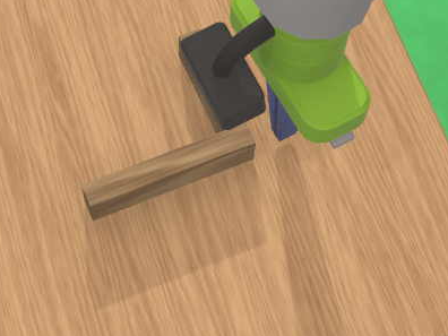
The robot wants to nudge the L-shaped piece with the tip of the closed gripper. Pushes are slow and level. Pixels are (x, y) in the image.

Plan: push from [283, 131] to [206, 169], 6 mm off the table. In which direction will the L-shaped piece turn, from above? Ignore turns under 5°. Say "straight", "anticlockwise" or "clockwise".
clockwise
